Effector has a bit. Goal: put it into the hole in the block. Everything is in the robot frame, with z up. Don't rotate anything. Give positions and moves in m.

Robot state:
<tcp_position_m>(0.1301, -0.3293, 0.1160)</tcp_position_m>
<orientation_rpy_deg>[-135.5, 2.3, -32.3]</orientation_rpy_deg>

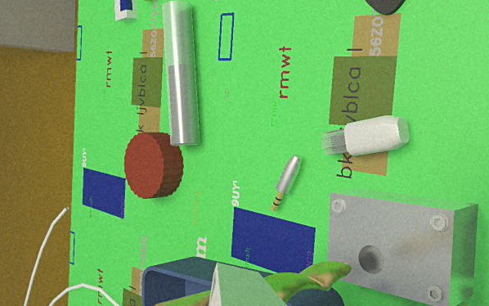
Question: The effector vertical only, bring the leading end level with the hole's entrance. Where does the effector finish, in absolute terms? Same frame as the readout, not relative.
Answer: (0.1301, -0.3293, 0.0886)

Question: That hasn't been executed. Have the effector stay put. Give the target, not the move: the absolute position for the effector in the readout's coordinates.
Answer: (0.1301, -0.3293, 0.1160)
